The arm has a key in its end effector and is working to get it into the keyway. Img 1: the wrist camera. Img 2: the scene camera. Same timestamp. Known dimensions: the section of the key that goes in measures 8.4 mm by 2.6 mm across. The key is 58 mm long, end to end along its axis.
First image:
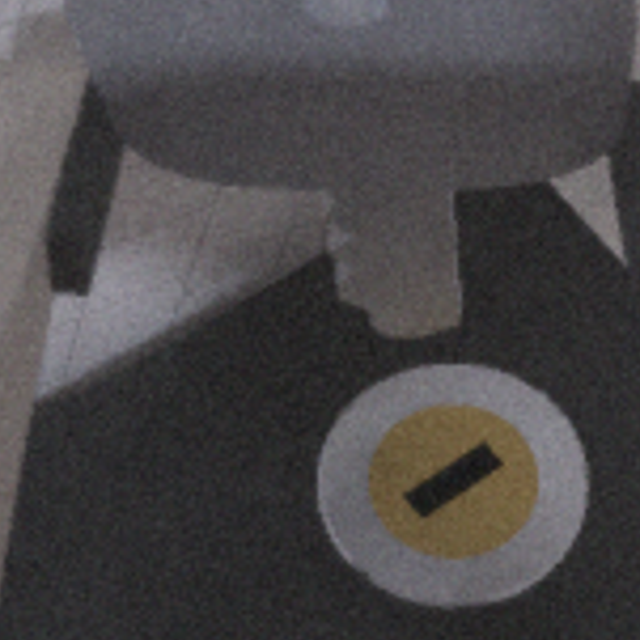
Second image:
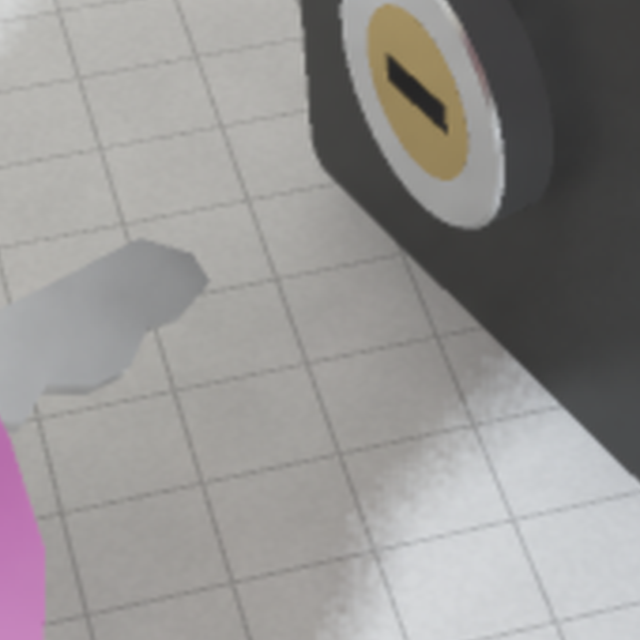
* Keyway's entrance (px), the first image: (453, 480)
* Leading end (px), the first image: (404, 321)
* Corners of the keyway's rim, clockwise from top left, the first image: (402, 495), (484, 440), (504, 464), (422, 520)
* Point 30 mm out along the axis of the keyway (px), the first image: (480, 366)
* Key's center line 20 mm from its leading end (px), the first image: (388, 226)
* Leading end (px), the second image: (197, 273)
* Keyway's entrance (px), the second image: (416, 93)
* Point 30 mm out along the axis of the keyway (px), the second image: (66, 236)
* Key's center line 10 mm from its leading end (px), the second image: (86, 330)
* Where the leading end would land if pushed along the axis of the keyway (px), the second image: (417, 179)
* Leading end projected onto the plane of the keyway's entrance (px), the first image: (396, 401)
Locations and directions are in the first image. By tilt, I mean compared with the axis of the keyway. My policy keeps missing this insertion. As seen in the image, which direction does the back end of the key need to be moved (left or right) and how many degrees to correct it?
Right, 4 degrees
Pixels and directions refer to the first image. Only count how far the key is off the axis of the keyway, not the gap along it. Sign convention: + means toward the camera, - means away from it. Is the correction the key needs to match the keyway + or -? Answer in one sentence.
The correction is +.
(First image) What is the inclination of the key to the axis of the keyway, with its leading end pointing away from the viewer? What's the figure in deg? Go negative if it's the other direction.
4
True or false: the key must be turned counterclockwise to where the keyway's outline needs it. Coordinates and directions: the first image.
True
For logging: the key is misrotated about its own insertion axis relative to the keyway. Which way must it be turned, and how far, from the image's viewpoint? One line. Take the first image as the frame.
counterclockwise 37 degrees
